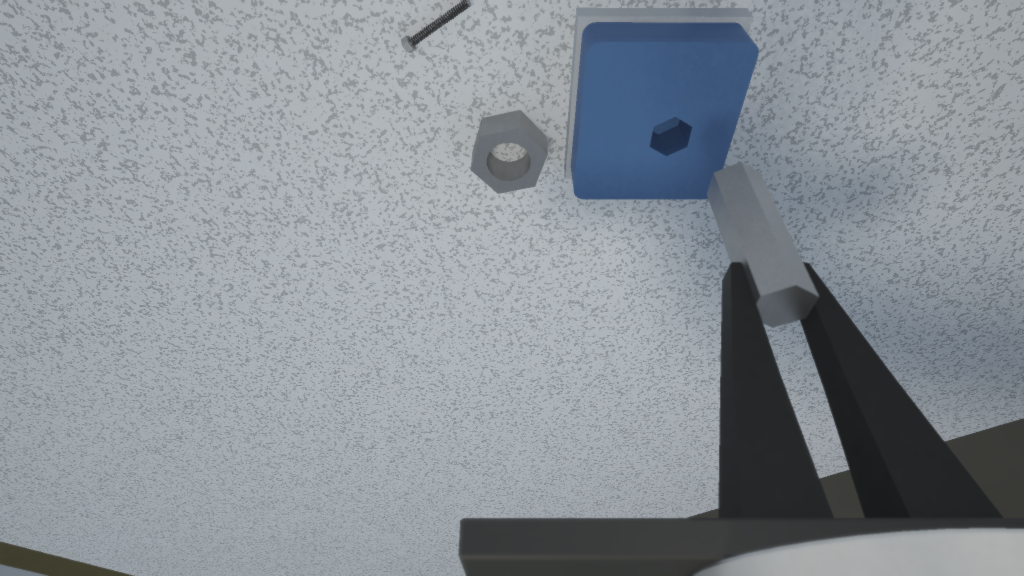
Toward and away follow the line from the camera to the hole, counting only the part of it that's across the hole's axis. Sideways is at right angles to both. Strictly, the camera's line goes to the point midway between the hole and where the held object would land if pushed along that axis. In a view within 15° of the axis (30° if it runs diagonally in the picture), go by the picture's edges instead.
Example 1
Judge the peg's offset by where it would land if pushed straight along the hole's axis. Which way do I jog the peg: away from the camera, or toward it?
away
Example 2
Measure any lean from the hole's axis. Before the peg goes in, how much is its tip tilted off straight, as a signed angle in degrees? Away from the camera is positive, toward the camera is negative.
-1.8°
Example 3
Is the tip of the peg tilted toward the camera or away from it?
toward
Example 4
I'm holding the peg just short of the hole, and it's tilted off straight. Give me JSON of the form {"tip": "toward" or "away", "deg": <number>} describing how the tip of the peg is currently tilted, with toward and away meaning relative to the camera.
{"tip": "toward", "deg": 1.8}
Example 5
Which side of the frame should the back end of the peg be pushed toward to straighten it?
Right
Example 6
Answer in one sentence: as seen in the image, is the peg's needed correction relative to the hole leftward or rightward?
Its needed correction is leftward.
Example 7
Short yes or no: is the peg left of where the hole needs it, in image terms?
No
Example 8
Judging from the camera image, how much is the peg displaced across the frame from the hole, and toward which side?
10.8 mm toward the right
